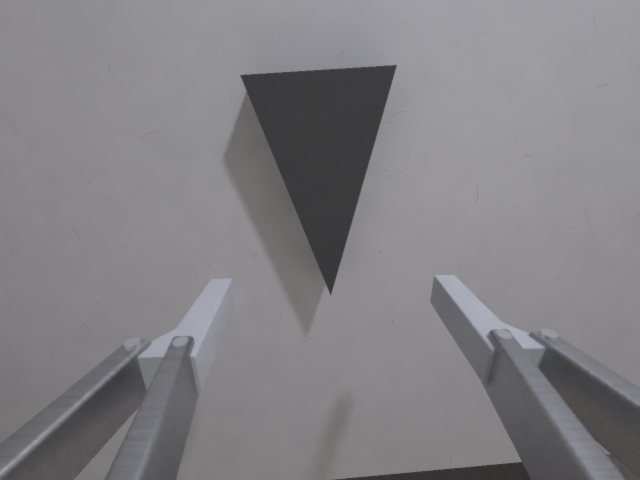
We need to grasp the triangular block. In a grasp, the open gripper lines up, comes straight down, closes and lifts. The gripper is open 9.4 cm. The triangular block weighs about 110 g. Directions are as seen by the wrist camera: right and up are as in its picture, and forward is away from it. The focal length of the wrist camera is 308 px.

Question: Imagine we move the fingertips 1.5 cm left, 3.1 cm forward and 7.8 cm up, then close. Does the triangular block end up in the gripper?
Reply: Yes.
